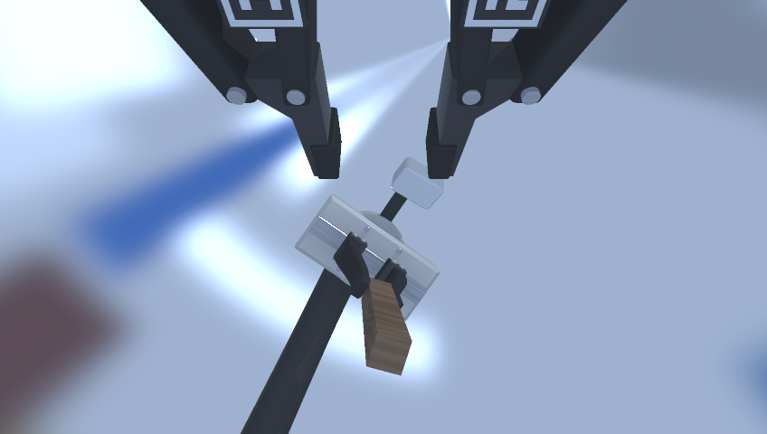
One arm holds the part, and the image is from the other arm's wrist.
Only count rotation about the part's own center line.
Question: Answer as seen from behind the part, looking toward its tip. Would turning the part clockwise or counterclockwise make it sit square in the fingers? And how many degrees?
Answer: counterclockwise, 18°
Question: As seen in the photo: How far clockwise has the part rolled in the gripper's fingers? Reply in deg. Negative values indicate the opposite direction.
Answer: -18
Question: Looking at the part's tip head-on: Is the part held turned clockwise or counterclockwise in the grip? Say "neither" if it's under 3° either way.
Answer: counterclockwise
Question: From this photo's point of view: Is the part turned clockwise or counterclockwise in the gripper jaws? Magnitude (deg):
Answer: counterclockwise, 18°
